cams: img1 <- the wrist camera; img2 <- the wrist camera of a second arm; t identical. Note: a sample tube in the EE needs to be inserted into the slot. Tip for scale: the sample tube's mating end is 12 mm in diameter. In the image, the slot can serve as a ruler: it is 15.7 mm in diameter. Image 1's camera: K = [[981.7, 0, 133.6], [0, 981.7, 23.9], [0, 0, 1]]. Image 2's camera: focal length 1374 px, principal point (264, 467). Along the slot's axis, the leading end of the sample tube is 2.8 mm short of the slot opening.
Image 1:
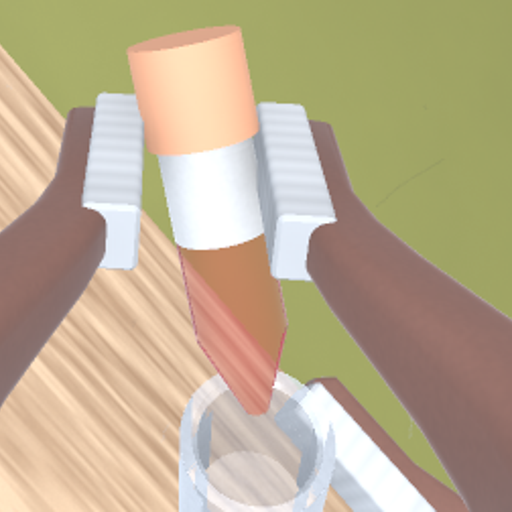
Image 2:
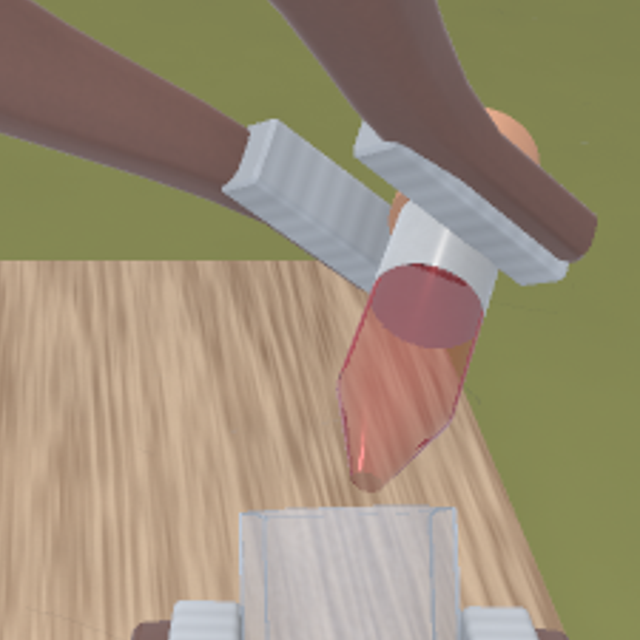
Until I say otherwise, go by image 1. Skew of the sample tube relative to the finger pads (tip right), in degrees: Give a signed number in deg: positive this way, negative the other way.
14.8
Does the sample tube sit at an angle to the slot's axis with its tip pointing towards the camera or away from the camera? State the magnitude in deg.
Towards, 34.6°
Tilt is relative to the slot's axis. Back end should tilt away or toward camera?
toward
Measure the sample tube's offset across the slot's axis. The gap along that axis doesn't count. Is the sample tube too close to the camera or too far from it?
Too far
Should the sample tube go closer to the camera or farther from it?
Closer
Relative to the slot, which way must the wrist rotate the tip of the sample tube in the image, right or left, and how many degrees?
Left, 17.3 degrees
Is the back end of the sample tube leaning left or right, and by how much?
Left, 17.3°
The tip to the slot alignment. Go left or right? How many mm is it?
Right, 0.4 mm
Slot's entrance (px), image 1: (257, 439)
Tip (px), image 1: (257, 409)
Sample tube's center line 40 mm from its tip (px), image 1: (197, 111)
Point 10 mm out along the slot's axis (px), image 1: (261, 403)
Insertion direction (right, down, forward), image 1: [0.03, 0.73, 0.68]
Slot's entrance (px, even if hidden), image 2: (346, 511)
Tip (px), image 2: (366, 482)
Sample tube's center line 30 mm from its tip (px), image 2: (438, 270)
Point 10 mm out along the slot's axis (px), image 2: (344, 404)
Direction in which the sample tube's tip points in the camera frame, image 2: [-0.30, 0.75, -0.59]
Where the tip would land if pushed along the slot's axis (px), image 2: (367, 511)
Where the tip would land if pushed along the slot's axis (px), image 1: (256, 419)
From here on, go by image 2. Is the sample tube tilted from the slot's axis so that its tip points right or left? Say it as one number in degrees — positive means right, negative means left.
-16.4
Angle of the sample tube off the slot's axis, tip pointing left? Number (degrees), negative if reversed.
16.4
